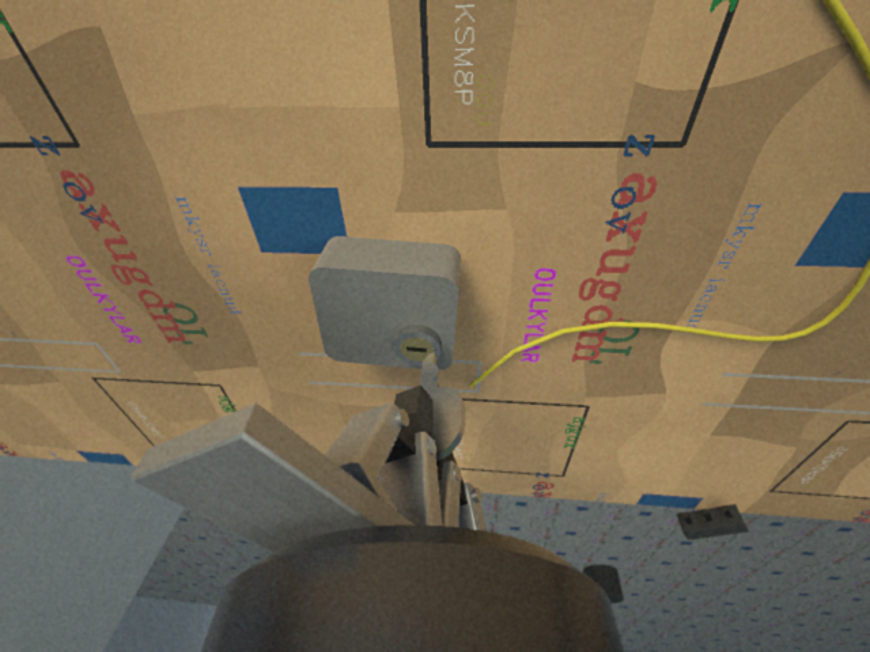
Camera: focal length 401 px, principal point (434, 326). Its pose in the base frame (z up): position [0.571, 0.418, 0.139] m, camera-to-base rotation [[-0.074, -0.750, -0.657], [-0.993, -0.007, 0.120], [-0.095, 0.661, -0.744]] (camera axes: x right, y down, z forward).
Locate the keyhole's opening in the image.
(416, 349)
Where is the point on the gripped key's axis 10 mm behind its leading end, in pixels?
(431, 373)
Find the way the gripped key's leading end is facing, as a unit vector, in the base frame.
[-0.01, 0.04, -1.00]
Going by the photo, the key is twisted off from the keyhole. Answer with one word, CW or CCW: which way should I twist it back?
CW
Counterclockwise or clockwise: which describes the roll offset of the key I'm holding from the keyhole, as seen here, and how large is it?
Counterclockwise, 31°.
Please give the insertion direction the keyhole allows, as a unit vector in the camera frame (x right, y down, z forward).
[0.09, -0.66, 0.74]
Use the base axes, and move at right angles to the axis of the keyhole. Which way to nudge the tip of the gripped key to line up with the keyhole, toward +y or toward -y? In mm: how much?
6.9 mm +y
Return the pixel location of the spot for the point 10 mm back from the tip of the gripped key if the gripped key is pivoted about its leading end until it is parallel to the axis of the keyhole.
(430, 373)
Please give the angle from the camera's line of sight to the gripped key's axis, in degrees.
45
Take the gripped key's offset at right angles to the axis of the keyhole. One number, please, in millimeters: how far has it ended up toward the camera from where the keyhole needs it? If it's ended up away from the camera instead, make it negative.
+2.6 mm
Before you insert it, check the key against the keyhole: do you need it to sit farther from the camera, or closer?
Farther
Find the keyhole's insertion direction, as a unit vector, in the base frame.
[0.00, 0.00, -1.00]
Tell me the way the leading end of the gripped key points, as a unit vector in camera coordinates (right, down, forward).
[0.06, -0.65, 0.76]
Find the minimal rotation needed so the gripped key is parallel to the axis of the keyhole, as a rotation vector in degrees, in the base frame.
[-2, -1, 0]
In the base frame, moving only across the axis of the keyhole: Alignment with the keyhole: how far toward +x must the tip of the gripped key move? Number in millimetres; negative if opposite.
-1.2
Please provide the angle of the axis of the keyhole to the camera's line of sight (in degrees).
46
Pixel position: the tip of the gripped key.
(432, 354)
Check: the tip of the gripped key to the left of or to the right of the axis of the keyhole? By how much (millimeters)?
6.5 mm right
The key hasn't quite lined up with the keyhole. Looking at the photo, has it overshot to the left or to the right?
It has overshot to the right.
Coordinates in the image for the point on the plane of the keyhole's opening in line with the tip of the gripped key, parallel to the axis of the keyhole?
(433, 347)
